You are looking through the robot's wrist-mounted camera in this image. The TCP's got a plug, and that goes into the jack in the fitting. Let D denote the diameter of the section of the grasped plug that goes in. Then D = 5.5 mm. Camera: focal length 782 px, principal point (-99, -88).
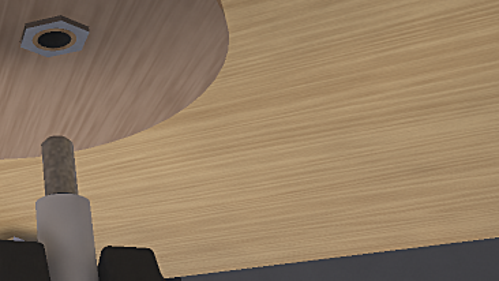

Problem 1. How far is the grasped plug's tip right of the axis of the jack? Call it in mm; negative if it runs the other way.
-1.3

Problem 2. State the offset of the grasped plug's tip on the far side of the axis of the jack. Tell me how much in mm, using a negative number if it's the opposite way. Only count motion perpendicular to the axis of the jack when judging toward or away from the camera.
+5.9

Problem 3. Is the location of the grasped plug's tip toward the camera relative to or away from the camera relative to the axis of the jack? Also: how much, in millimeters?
away, 5.9 mm
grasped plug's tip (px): (56, 140)
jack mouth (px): (54, 39)
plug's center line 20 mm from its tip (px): (67, 260)
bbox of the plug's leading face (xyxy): [45, 135, 67, 144]
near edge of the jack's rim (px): (53, 31)
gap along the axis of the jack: 16.6 mm
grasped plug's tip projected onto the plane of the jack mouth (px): (48, 55)
